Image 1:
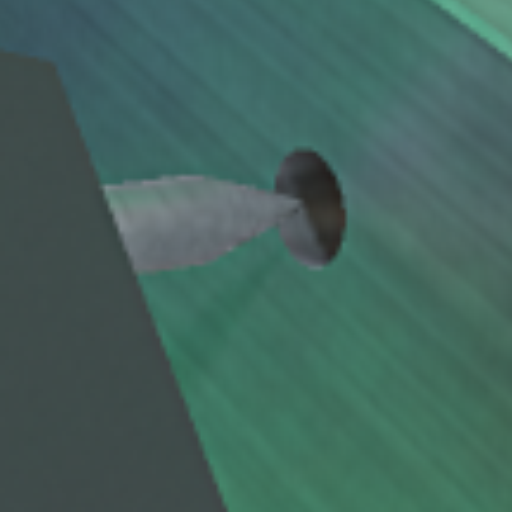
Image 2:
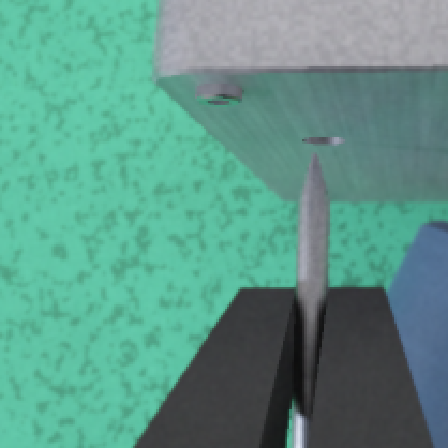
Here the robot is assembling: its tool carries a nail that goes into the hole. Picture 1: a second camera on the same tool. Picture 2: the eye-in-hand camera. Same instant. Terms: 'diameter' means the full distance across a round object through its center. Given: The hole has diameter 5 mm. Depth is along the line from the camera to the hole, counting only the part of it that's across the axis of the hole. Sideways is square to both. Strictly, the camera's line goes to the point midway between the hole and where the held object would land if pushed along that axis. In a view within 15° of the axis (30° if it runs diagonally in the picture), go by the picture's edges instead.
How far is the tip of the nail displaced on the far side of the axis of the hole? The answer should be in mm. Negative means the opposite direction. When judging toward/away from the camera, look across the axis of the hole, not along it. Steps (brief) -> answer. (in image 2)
Image 2: tip at (314, 153), hole at (324, 140)
Image 1: tip at (298, 204), hole at (308, 208)
Let g be the gap along the axis, d the offset away from image 2's camera, and s the offset to the right in image 2
s ≈ -1.0 mm
In image 2 it looks 1.4 mm out along the axis: 0.98 g + 0.18 d = 1.4
In image 1 it looks -0.2 mm across the axis (down is positive): -0.66 d + 0.75 s = -0.2
Solving: g = 1.6 mm, d = -0.8 mm
Answer: -0.8

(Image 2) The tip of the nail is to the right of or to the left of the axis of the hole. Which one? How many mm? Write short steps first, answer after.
Tip at (314, 153), hole at (324, 140)
Gap along the axis ≈ 1.6 mm
Pushed straight in, it lands at (315, 139)
Its miss has a component of 9.1 px to the left
Scale that way ≈ 8.87 px/mm
Offset = 9.1 / 8.87 = 1.0 mm
Answer: Left, 1.0 mm
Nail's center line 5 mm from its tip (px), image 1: (205, 218)
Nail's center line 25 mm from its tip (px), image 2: (309, 395)
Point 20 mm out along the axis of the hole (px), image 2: (320, 327)
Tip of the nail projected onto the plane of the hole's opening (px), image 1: (326, 200)

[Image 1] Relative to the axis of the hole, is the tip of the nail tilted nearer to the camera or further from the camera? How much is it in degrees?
0°

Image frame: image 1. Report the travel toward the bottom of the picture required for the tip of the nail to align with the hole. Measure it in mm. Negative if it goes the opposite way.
0.2
